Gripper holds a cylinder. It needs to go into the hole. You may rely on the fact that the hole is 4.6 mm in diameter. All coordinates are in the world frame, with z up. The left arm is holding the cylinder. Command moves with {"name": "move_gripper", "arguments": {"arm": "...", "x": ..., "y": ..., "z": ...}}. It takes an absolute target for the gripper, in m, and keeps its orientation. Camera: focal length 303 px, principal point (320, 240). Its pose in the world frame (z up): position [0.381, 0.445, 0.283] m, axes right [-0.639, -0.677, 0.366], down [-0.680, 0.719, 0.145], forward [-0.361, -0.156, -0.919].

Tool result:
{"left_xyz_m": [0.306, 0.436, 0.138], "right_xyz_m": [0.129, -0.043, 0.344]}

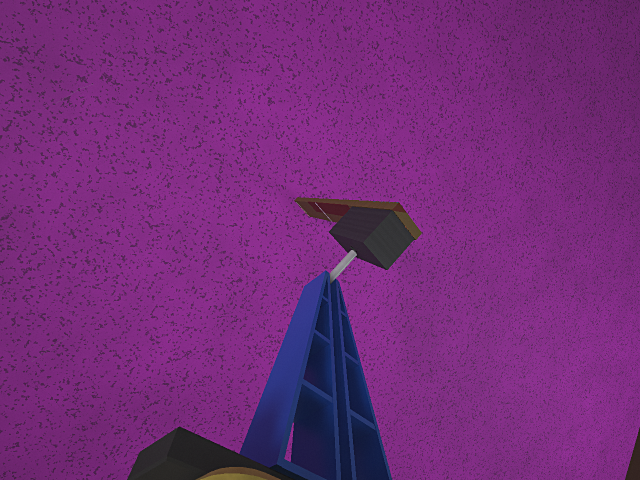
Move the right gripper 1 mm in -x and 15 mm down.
{"name": "move_gripper", "arguments": {"arm": "right", "x": 0.128, "y": -0.043, "z": 0.329}}
